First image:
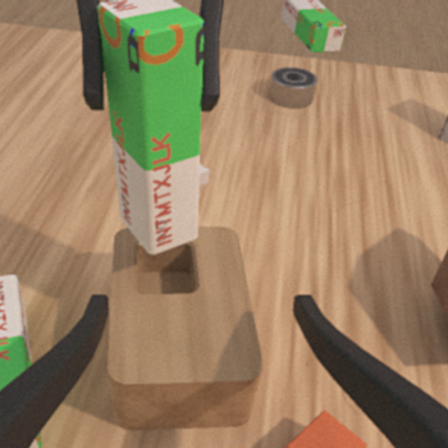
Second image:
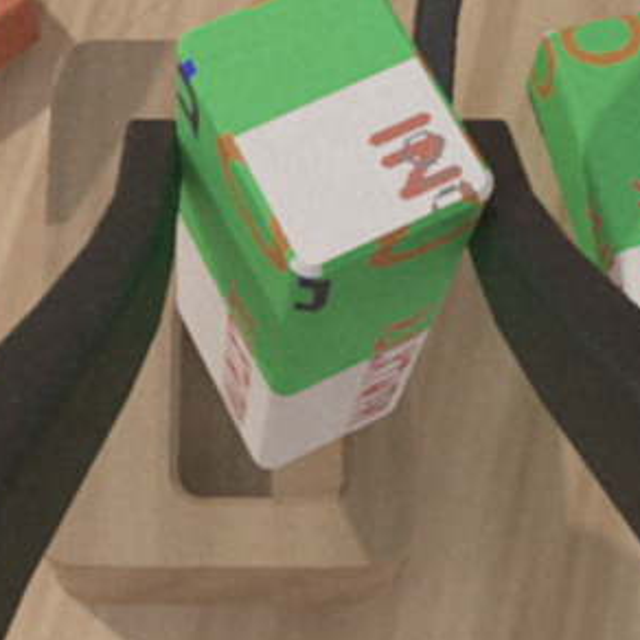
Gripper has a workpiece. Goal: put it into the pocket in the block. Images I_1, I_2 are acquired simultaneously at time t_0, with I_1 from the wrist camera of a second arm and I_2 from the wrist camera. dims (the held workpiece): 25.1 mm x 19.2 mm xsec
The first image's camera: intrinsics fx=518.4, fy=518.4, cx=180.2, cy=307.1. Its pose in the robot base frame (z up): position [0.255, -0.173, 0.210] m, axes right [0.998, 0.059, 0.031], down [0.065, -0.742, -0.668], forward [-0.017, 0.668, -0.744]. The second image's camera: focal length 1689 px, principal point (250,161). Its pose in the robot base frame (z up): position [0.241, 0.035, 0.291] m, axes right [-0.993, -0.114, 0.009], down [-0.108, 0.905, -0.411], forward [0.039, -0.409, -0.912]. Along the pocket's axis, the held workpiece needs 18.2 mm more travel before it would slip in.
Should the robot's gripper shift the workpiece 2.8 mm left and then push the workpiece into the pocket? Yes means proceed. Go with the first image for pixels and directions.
No. That move goes the wrong way. Turn the workpiece 27 degrees clockwise, as seen from its top. Move the workpiece 2.8 mm right. Then slide it straight in.

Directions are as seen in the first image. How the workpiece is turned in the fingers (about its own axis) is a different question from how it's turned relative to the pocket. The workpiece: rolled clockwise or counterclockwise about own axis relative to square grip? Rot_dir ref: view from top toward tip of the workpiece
counterclockwise
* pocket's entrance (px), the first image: (165,265)
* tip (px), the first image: (158,227)
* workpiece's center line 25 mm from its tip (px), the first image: (155,165)
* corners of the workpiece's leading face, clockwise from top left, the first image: (121,217), (164,203), (196,238), (151,255)
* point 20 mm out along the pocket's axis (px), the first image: (166,224)
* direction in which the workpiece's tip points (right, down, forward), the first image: [0.00, 0.68, 0.73]
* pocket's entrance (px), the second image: (260,392)
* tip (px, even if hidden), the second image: (285,351)
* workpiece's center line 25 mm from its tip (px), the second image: (298,284)
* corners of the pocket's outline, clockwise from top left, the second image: (180,293), (340,294), (345,496), (176,496)
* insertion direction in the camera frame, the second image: [-0.01, 0.41, 0.91]
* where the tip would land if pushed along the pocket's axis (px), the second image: (281,393)
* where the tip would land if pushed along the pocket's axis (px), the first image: (158,265)

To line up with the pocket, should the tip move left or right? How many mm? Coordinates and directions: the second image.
2.8 mm left

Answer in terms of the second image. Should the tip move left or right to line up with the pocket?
left
